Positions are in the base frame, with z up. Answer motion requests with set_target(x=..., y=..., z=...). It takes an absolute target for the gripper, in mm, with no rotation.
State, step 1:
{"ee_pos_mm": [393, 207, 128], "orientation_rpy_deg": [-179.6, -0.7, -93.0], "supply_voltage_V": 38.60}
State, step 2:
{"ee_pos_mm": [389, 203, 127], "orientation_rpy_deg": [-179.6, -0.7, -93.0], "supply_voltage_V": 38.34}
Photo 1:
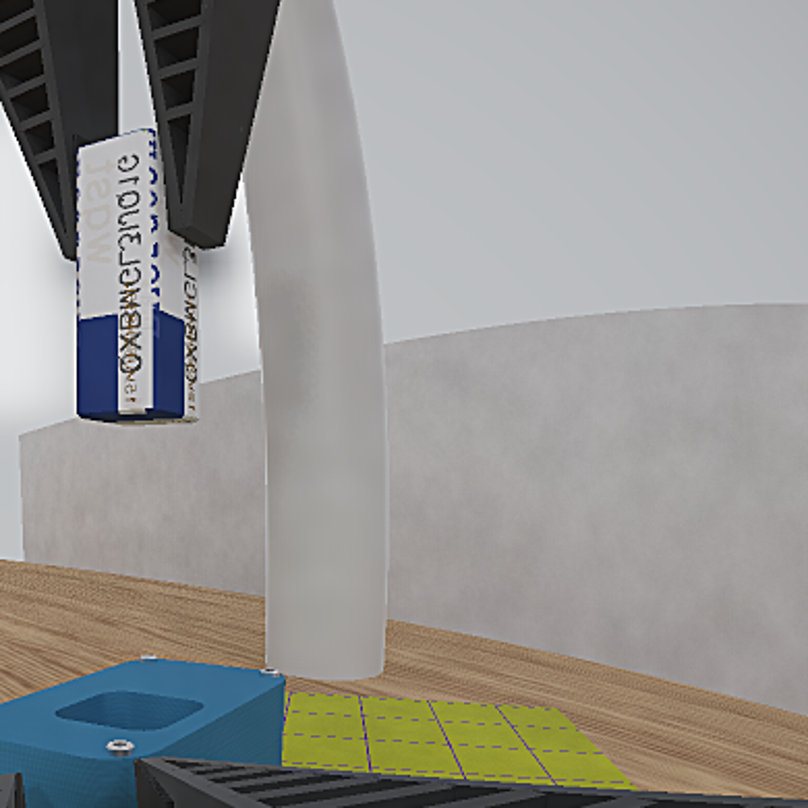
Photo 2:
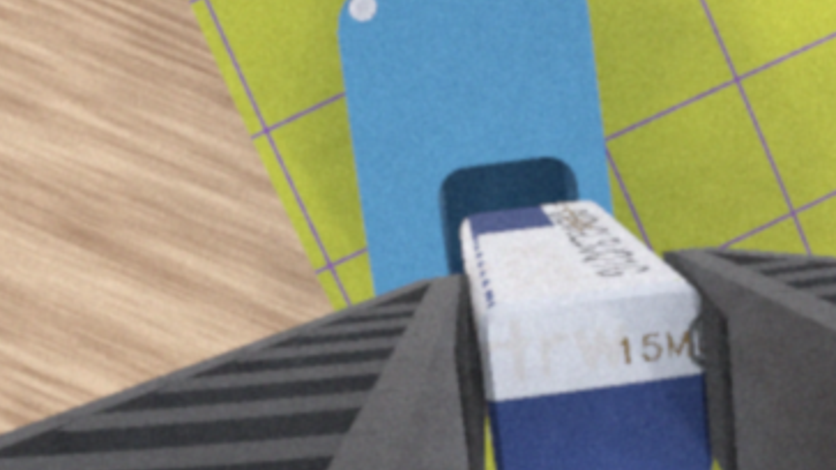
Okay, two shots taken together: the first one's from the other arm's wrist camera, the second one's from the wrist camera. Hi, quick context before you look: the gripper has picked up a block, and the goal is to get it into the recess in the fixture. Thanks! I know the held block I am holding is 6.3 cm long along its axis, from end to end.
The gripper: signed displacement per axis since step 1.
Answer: [-4, -4, -1]
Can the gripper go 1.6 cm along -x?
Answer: set_target(x=373, y=203, z=127)
